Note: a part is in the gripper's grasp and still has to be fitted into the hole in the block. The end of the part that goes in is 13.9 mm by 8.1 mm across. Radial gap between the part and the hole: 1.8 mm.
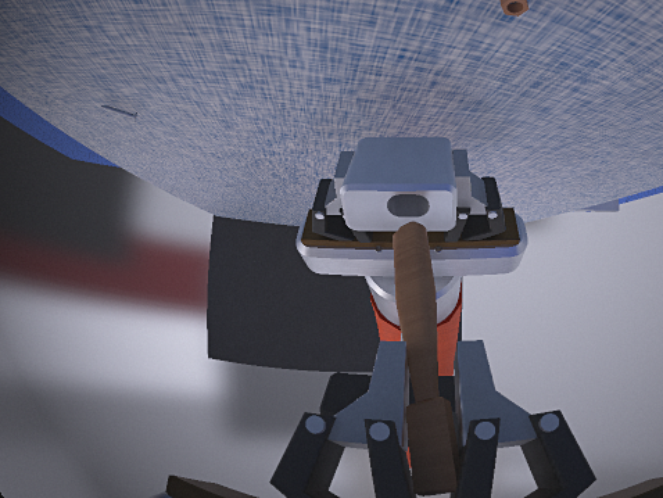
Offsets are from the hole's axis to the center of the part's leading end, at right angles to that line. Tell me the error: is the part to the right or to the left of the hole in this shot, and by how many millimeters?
To the right, 1.1 millimeters

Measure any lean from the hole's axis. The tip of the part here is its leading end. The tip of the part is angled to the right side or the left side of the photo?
It is angled to the left side.

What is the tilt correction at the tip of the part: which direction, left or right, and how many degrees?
Right, 6°

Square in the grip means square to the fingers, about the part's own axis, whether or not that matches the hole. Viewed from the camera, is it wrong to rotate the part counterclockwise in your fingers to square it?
Yes

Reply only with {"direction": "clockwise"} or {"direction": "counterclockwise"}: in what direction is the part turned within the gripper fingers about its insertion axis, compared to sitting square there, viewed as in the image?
{"direction": "counterclockwise"}

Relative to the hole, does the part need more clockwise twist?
Yes.

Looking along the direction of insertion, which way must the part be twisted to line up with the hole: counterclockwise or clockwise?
clockwise

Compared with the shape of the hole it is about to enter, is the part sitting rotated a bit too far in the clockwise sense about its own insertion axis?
No

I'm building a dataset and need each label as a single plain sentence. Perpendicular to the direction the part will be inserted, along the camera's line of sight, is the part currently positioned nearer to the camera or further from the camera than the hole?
It is positioned further from the camera.

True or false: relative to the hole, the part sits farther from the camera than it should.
True
